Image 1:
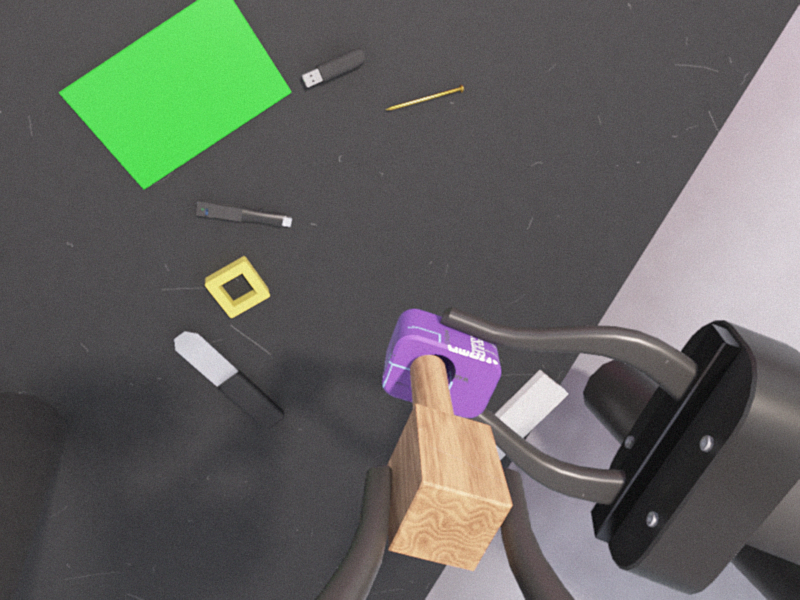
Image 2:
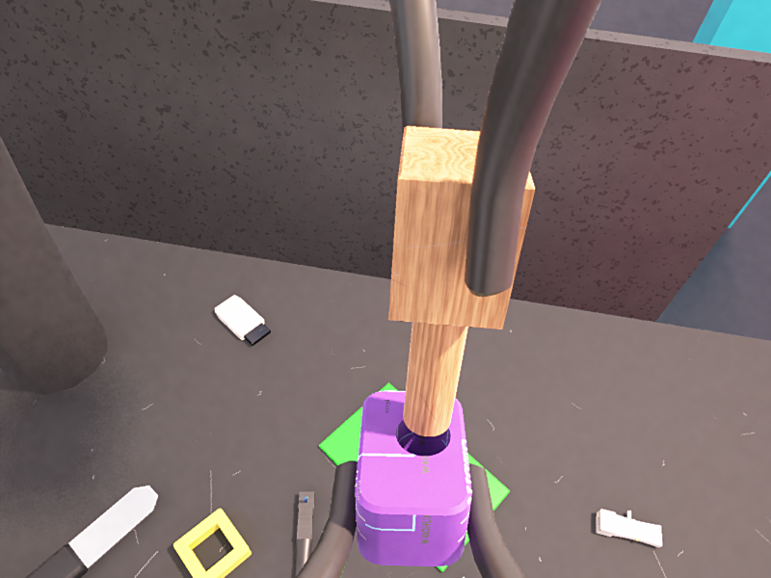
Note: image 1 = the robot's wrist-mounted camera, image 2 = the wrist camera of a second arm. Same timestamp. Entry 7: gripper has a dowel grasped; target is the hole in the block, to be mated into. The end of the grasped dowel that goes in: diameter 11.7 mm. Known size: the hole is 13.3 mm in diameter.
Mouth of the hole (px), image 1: [436, 371]
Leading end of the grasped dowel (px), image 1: [427, 370]
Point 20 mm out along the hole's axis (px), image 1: [436, 406]
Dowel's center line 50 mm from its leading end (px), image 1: [441, 473]
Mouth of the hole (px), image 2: [423, 434]
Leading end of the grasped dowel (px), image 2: [426, 417]
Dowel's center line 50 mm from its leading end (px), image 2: [451, 243]
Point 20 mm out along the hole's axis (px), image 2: [427, 371]
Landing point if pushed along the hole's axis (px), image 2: [426, 424]
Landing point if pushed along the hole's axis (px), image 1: [427, 366]
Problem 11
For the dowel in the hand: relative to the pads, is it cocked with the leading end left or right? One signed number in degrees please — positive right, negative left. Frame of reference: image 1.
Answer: -4
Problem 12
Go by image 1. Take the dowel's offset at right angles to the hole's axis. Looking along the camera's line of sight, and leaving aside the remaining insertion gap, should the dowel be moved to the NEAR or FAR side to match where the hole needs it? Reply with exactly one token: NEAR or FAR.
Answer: FAR
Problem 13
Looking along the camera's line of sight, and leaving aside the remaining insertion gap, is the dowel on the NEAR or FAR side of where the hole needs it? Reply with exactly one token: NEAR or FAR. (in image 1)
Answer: NEAR
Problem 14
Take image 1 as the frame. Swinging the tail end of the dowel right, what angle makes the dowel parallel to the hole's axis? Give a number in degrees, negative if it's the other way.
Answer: -5
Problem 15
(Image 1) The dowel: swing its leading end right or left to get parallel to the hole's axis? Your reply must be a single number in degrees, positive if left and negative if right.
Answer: -5
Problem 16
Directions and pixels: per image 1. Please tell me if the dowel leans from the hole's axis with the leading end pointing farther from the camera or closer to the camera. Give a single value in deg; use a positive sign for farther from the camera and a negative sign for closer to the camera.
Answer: 1
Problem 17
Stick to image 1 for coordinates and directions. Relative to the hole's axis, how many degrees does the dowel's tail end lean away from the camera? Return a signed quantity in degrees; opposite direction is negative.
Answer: -1
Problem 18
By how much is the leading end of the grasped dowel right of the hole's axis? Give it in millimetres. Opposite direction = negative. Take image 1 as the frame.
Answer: -2.8
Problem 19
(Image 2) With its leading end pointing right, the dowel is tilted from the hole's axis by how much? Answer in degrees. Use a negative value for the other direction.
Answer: -3
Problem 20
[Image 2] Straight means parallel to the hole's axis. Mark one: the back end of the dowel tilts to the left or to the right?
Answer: right
